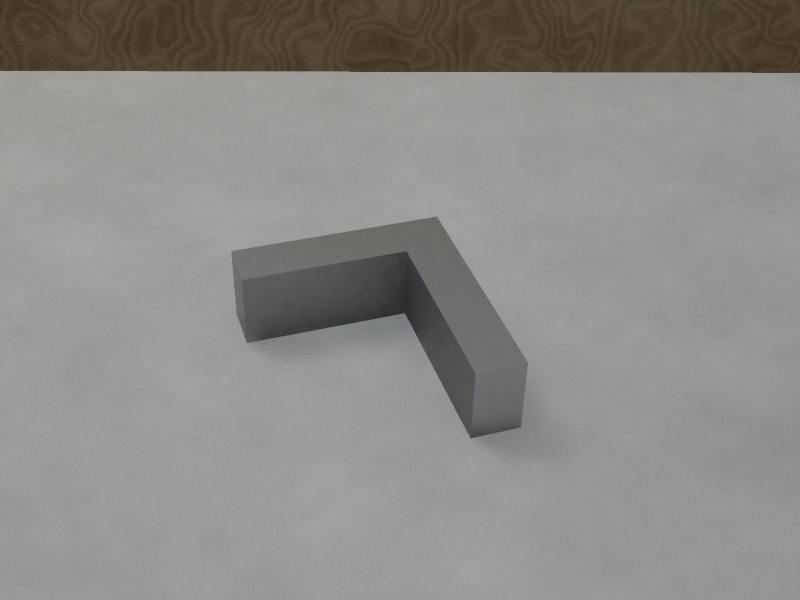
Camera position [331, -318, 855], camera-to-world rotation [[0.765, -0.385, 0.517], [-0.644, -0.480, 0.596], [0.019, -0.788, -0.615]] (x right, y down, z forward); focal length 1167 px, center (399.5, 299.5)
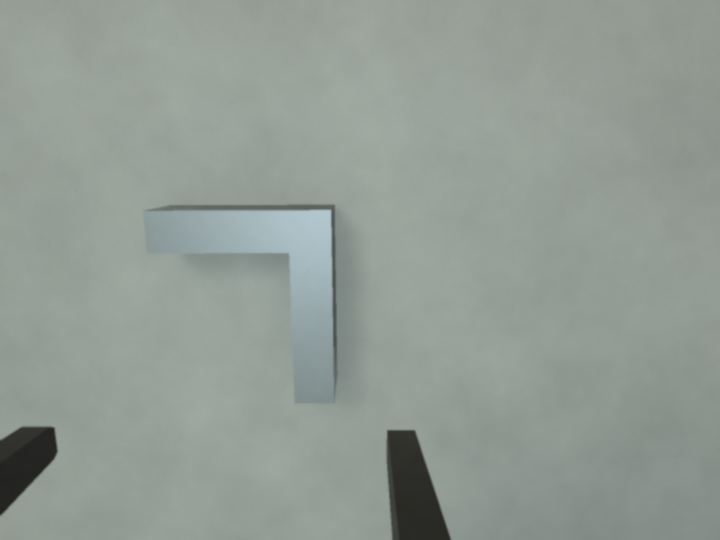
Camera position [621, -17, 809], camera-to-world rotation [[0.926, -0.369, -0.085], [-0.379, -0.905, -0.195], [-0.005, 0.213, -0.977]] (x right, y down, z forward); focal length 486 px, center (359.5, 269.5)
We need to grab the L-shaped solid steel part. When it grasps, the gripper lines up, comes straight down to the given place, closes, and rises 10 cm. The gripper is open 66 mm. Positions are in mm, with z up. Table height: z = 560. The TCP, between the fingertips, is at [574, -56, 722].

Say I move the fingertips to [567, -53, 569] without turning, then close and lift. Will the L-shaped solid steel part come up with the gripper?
Yes.

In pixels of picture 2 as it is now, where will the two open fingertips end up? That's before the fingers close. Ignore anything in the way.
[226, 272] and [356, 273]

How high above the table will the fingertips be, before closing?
9 mm
